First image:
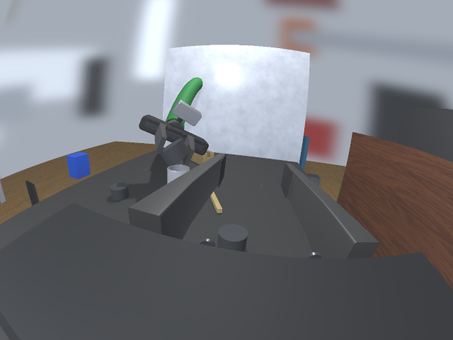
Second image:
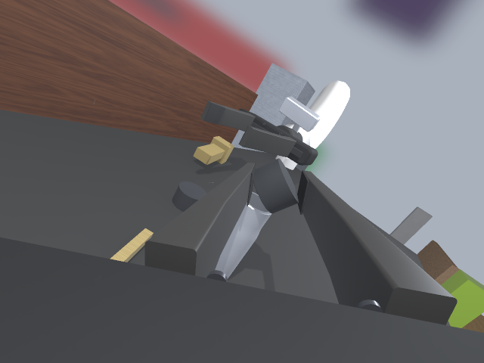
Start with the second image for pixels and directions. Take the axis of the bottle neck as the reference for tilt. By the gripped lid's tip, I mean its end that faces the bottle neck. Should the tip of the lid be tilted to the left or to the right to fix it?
The tip should be tilted to the right.
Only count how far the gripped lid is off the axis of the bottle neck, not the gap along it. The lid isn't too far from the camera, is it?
No, it isn't.
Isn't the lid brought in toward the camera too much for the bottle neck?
Yes
